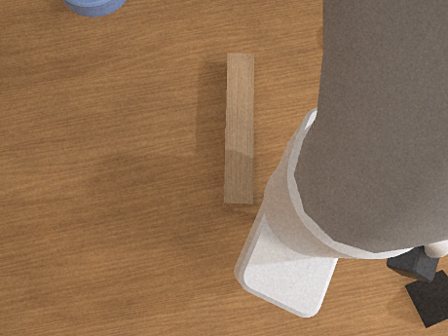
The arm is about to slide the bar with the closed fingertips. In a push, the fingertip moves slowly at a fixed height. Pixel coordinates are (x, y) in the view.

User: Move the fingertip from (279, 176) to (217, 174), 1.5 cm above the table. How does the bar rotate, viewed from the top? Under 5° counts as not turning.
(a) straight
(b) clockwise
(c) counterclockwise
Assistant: b
